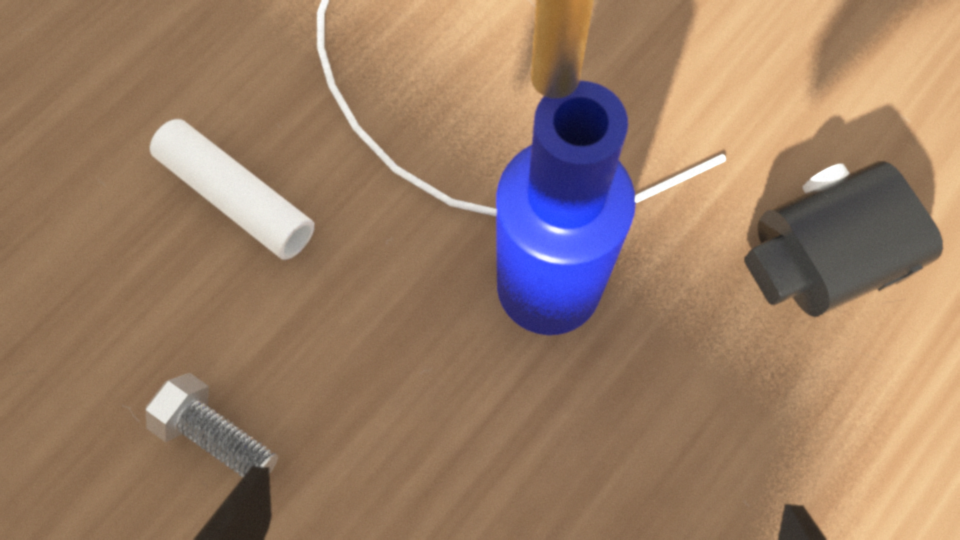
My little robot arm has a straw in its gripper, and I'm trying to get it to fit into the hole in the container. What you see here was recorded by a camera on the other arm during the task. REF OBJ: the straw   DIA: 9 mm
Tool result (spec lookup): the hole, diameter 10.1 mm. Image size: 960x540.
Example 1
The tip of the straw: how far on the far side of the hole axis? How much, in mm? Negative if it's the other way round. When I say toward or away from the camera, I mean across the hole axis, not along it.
8.3
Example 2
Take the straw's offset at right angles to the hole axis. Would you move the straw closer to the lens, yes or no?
Yes
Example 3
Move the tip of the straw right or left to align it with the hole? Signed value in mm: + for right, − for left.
5.8
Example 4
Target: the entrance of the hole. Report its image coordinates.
(580, 121)
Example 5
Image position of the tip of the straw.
(555, 77)
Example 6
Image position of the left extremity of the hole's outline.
(553, 117)
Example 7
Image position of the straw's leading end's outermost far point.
(558, 56)
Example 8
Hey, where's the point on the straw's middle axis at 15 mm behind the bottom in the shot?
(561, 27)
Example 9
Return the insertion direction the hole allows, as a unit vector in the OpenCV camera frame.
[0.01, 0.32, 0.95]
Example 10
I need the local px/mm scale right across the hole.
5.6
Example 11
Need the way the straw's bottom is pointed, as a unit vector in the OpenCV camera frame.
[0.01, 0.32, 0.95]
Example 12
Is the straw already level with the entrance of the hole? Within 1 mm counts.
Yes
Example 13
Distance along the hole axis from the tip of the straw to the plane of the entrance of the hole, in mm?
0.2 mm
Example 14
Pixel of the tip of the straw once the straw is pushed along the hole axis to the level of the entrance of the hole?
(555, 77)
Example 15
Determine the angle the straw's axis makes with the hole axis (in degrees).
0
